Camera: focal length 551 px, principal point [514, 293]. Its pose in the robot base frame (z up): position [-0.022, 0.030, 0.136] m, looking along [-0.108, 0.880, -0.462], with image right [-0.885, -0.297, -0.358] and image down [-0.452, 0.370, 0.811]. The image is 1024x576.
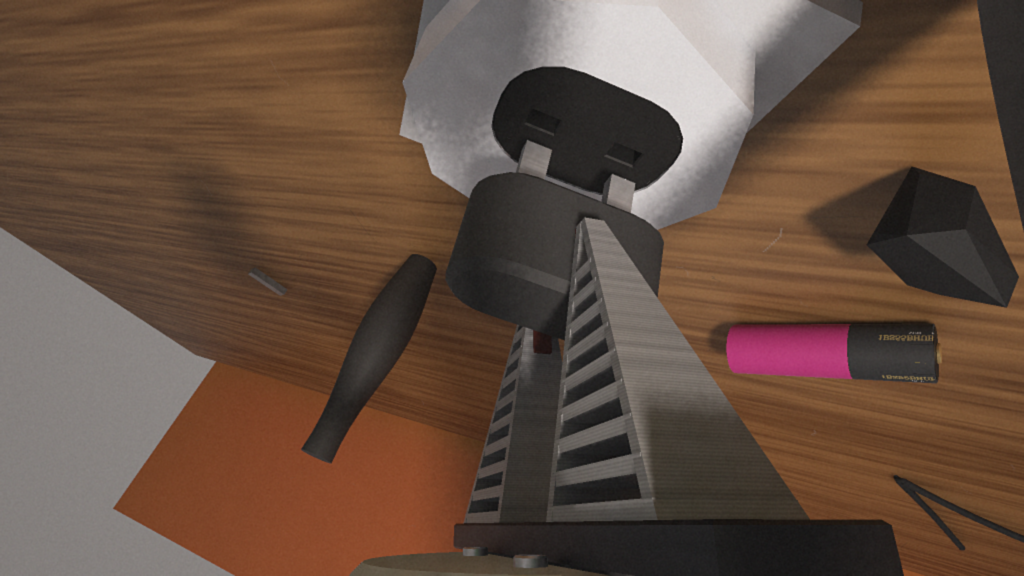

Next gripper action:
It's lined up and straight, so guide it straight in.
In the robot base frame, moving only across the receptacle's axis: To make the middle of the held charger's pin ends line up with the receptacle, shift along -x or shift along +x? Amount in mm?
0 mm
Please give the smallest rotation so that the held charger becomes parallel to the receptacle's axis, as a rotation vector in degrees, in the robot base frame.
[0, 0, 0]
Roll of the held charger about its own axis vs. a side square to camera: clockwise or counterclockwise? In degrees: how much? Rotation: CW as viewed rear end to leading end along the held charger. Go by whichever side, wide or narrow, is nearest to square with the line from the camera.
16° clockwise
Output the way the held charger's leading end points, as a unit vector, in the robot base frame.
[0.16, 0.00, -0.99]
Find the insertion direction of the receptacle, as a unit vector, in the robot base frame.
[0.16, 0.00, -0.99]
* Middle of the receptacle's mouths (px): [584, 139]
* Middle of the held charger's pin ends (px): [579, 165]
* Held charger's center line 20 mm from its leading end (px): [564, 233]
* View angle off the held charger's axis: 50°
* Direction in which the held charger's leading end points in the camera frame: [0.22, -0.87, 0.44]
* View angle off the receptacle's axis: 47°
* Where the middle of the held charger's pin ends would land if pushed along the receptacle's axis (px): [584, 139]
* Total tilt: 0°
